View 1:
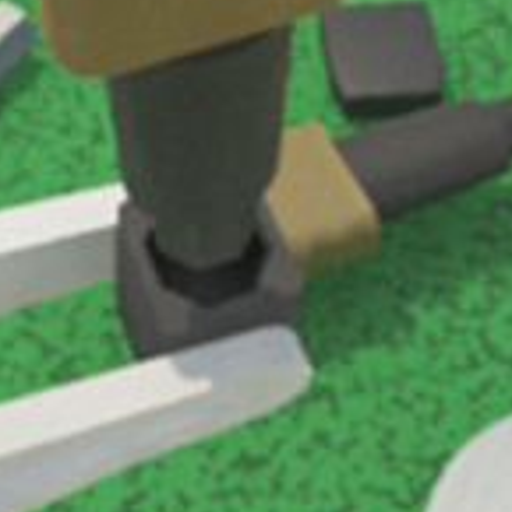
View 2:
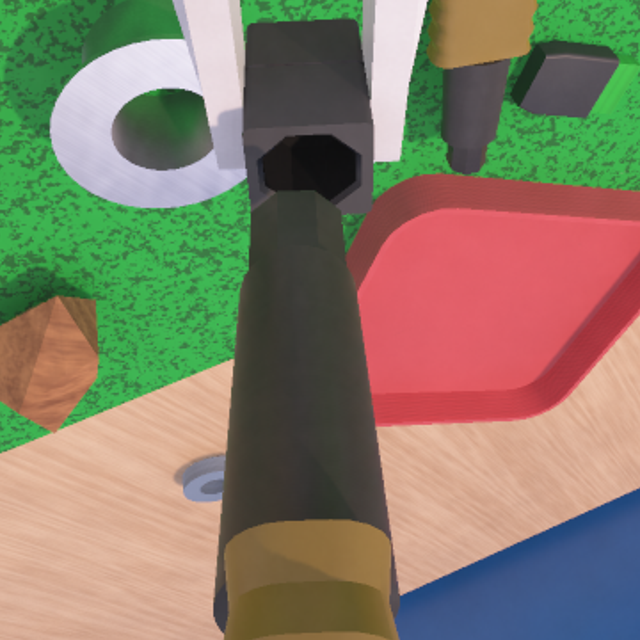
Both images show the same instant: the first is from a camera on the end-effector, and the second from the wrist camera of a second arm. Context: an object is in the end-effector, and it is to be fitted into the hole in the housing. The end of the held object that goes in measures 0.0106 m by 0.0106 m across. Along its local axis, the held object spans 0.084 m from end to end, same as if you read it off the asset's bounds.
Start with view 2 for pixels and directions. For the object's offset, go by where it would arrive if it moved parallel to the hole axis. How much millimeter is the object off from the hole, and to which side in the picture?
2.0 mm to the left

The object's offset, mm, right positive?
-2.0 mm

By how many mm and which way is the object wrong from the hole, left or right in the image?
2.0 mm left

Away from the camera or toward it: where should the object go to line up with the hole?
Away from it

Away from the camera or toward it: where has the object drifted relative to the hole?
Toward it

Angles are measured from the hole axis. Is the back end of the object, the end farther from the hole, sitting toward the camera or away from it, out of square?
Toward the camera

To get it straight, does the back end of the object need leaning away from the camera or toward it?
Away from the camera
